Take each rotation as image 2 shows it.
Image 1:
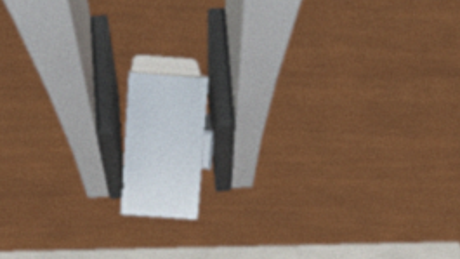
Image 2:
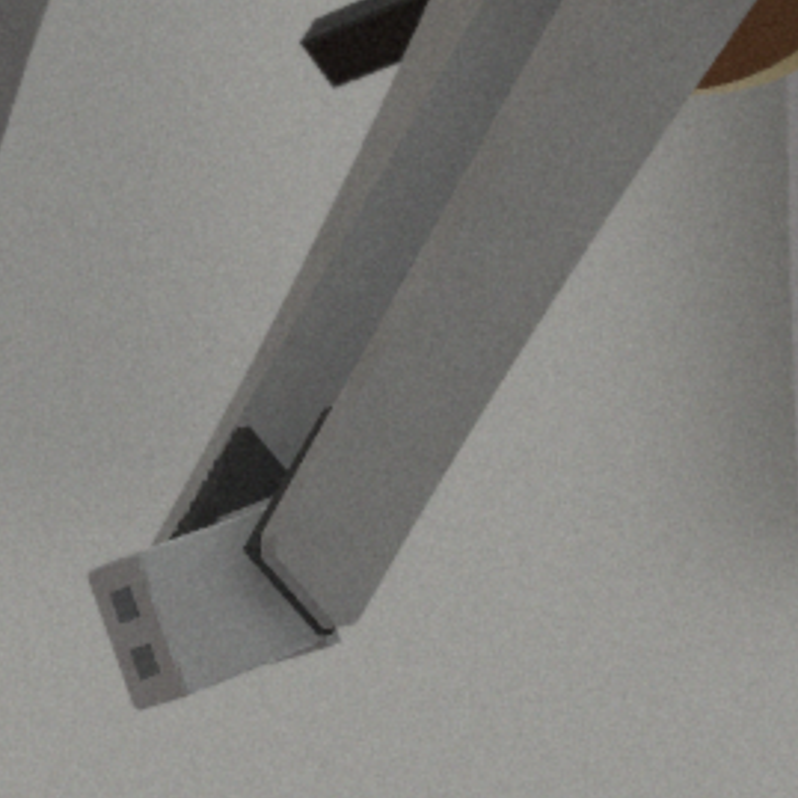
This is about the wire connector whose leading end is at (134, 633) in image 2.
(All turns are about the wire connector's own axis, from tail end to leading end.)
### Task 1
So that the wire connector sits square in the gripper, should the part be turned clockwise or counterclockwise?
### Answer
clockwise
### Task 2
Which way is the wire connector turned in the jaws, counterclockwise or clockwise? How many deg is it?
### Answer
counterclockwise, 8°
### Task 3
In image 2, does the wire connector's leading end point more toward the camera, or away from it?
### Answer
toward
